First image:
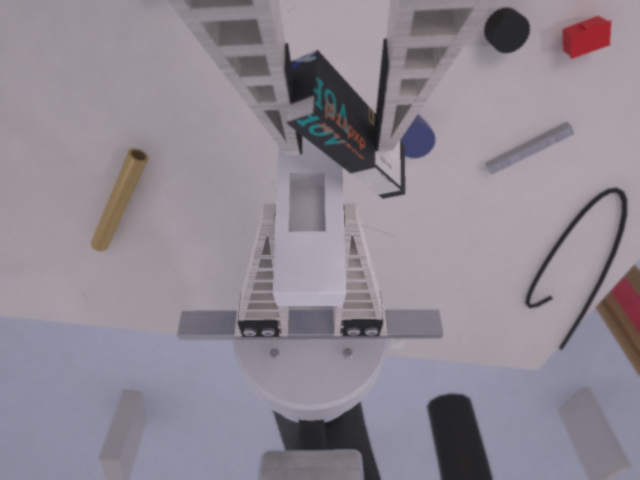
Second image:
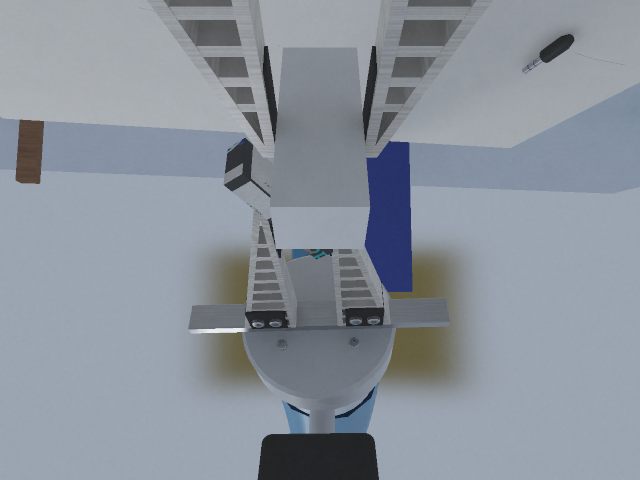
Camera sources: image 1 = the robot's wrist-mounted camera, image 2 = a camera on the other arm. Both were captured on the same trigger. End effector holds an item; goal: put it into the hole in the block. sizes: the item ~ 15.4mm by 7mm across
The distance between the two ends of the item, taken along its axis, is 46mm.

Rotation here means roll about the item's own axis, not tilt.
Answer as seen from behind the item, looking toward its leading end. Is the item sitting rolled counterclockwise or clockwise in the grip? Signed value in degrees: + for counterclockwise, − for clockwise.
-3.5
